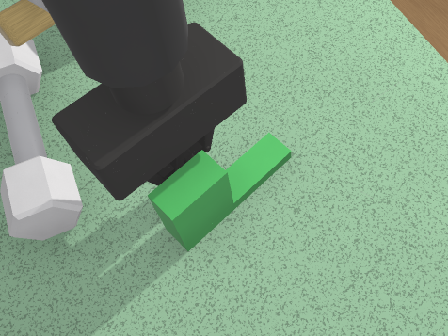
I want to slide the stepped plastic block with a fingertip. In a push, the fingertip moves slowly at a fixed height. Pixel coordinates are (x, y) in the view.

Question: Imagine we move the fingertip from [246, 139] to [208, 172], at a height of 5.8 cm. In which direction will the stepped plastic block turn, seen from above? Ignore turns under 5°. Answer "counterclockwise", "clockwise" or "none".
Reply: none
